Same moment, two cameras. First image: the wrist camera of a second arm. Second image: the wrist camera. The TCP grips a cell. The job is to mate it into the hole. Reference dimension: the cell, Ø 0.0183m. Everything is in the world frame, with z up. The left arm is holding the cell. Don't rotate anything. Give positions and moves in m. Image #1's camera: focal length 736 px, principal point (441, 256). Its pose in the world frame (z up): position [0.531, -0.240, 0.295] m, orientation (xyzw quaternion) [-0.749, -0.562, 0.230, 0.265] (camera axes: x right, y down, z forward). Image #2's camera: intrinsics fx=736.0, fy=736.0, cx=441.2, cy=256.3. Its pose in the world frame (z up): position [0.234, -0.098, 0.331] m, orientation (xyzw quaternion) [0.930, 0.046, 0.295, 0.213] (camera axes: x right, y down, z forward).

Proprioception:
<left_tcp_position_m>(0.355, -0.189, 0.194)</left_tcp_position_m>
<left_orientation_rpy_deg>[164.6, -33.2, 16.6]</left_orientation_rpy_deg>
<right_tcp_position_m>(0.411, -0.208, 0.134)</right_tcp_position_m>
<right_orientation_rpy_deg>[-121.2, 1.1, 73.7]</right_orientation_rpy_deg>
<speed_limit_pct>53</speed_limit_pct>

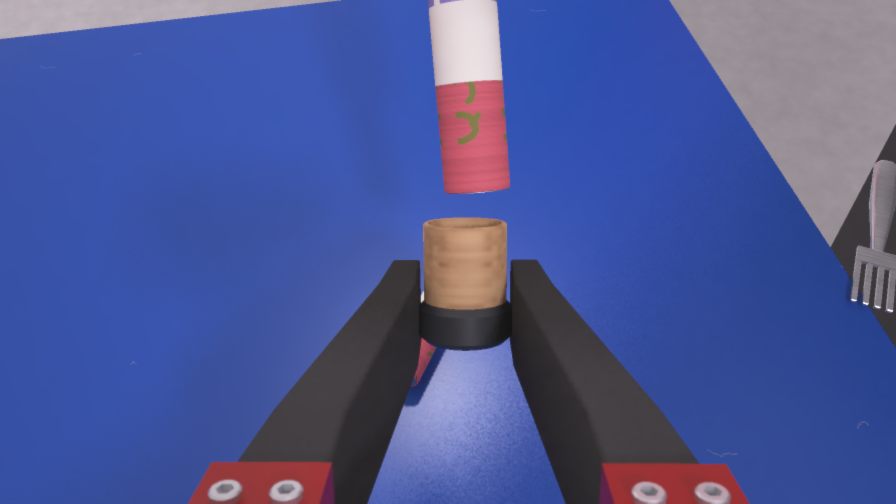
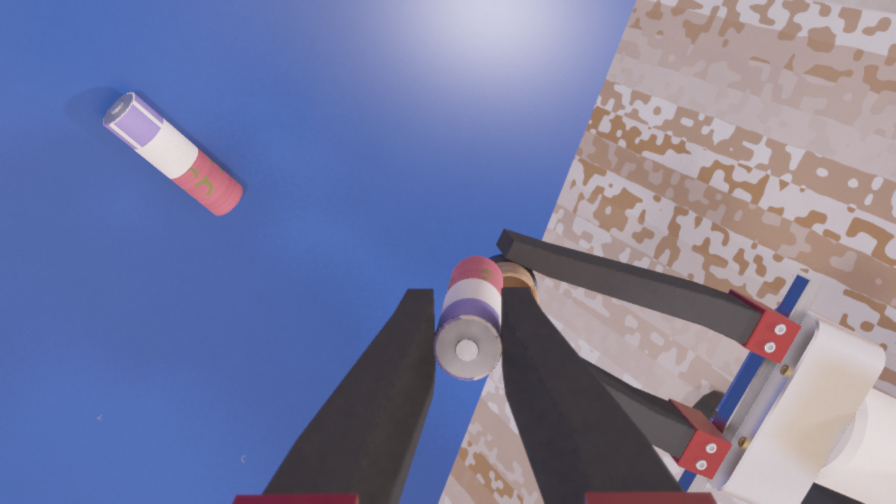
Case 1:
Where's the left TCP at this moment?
(0.355, -0.189, 0.194)
